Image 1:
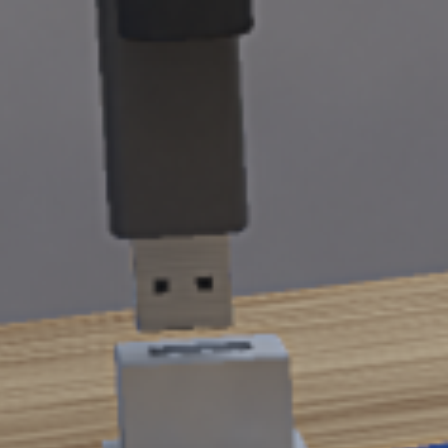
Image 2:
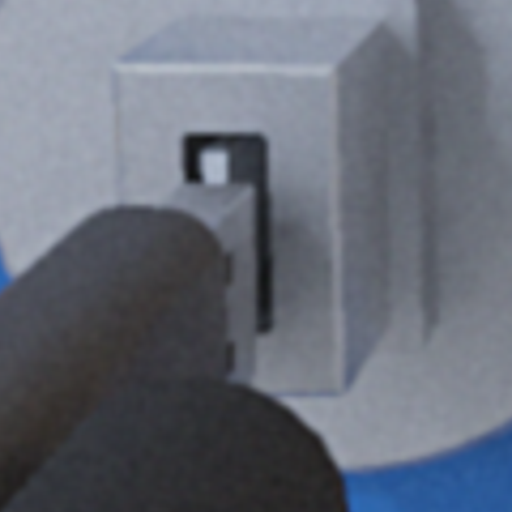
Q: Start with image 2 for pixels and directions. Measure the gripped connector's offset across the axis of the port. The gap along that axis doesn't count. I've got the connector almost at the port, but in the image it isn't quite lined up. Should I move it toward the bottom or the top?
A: top
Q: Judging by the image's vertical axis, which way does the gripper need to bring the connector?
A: Up
